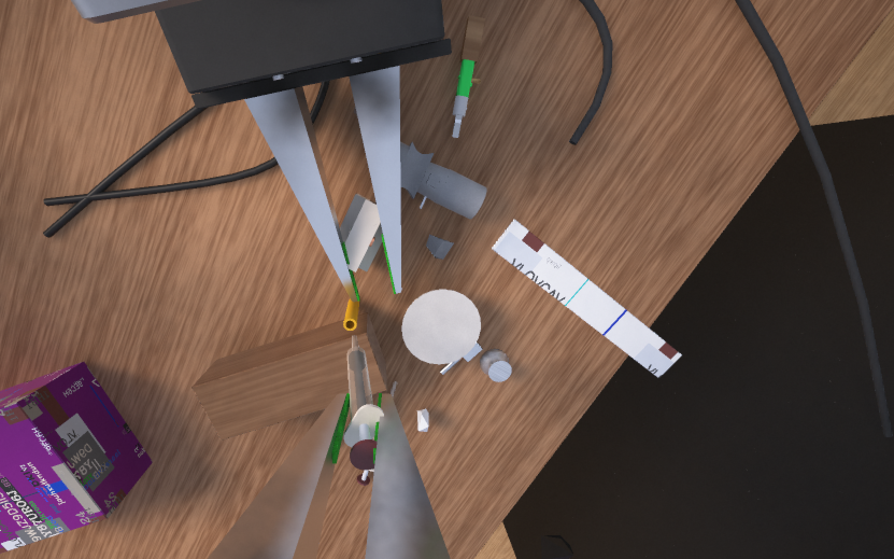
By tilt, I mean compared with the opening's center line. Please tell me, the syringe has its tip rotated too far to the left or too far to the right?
Too far to the left.
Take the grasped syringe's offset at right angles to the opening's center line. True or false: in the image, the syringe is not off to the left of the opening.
True
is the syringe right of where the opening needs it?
yes
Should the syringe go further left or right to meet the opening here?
left
